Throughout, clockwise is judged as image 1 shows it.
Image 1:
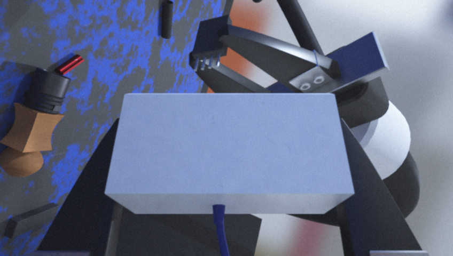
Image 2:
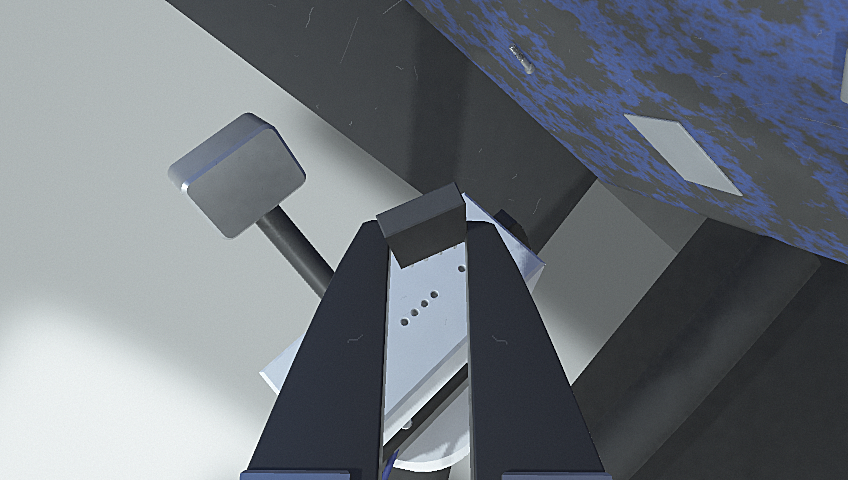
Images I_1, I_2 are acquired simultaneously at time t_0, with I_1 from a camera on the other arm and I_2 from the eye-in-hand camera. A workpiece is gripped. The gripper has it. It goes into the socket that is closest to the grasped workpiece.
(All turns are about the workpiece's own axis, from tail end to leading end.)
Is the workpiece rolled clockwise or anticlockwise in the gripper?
clockwise
